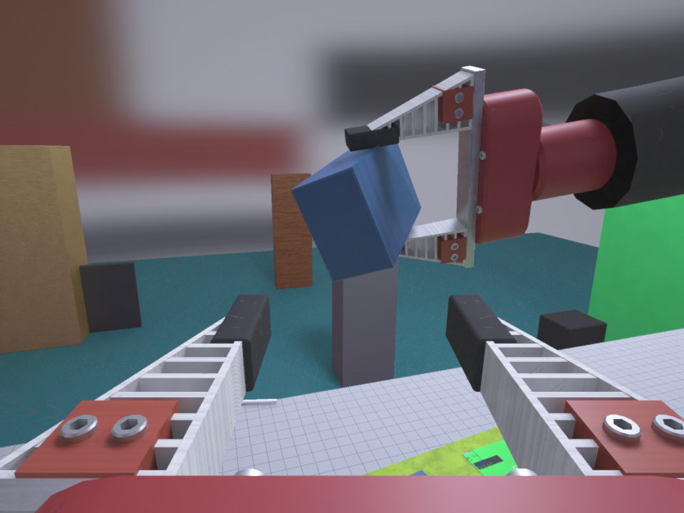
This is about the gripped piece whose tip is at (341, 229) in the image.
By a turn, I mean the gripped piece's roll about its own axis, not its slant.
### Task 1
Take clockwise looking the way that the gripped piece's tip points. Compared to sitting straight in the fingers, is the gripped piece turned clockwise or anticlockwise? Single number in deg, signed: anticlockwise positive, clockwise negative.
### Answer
-19
